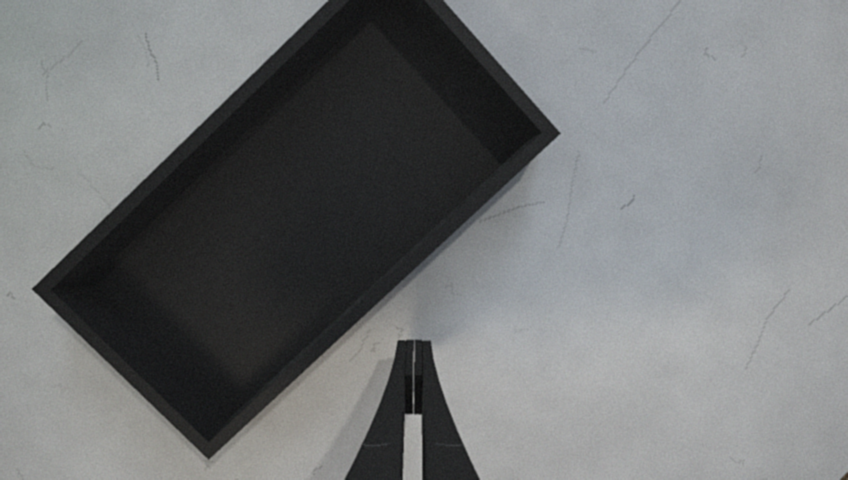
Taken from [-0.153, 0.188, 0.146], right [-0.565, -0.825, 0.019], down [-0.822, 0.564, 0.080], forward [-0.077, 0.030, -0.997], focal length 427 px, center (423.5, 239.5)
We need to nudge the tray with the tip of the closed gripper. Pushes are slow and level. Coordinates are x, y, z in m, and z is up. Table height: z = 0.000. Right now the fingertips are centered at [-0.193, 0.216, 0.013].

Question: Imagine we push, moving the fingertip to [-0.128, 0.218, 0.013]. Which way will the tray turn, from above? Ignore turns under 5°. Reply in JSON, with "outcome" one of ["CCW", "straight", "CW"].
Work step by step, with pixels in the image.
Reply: The push goes from [413, 358] to [292, 194].
In the image, it goes mostly up.
The center of mass is at [306, 210]. Projected to the push's height, it's at [301, 211].
The push's line passes through the center of mass.
Pushing up, through the center of mass, slides it with almost no turn.
Answer: {"outcome": "straight"}

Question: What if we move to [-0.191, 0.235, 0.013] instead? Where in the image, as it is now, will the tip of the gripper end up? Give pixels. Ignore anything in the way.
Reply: [365, 387]

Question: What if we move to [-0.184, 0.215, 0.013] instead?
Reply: [401, 334]
